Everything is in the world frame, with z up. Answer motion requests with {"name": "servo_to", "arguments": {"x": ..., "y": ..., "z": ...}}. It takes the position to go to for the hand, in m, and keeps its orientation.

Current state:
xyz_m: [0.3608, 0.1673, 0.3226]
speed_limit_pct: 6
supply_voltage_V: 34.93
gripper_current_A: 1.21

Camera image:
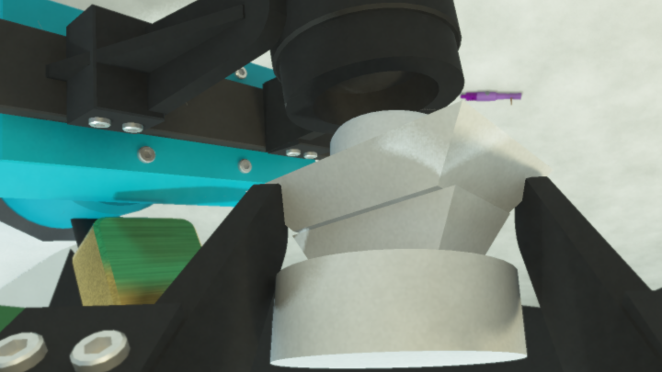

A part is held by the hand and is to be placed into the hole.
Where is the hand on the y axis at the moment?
0.1673 m
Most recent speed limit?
6%
